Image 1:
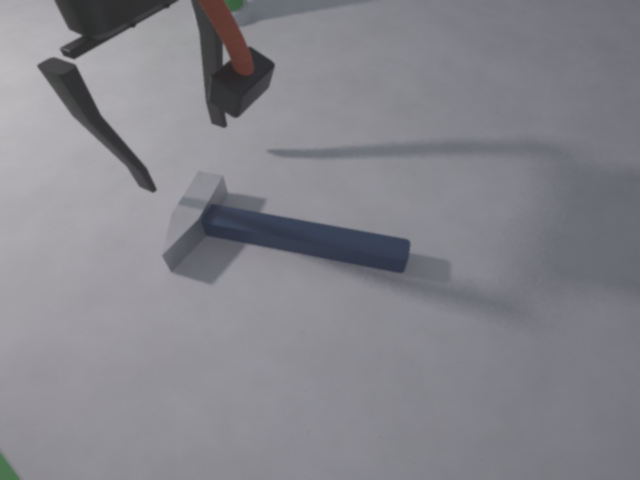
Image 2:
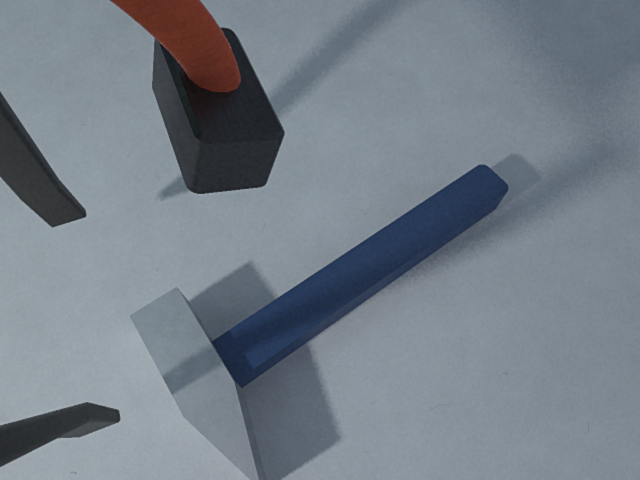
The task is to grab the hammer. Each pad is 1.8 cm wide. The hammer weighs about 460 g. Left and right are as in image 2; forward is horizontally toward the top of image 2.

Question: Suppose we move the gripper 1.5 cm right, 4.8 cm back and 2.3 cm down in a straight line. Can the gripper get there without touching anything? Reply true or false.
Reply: true
